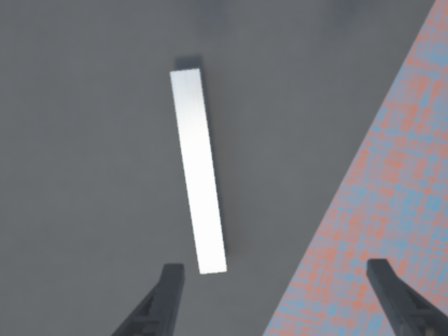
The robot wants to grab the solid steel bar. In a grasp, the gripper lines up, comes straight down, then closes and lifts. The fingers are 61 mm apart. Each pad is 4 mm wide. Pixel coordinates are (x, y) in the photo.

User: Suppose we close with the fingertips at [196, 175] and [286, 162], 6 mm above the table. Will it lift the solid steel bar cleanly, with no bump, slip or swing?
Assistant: No
